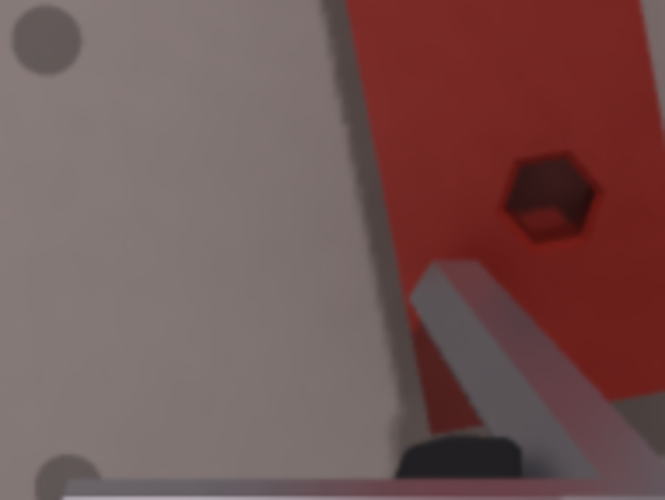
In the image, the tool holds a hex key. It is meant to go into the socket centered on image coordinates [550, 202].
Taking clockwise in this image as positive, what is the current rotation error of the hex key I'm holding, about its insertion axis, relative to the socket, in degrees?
+13°
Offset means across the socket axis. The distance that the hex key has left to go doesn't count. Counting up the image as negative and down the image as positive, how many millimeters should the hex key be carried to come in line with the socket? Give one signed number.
-6.5 mm
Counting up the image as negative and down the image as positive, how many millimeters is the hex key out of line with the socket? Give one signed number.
+6.5 mm
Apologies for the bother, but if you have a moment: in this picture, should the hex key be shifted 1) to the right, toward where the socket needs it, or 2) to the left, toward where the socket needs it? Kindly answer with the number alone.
1
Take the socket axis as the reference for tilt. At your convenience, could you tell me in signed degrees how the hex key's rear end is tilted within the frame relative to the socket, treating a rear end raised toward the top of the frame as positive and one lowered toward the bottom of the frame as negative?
+2°
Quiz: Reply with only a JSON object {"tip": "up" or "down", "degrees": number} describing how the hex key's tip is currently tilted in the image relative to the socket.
{"tip": "down", "degrees": 2}
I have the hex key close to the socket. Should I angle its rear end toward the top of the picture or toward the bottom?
Bottom
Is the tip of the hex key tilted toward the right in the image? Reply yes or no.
no
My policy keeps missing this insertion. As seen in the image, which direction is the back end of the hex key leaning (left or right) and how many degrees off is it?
Right, 7 degrees
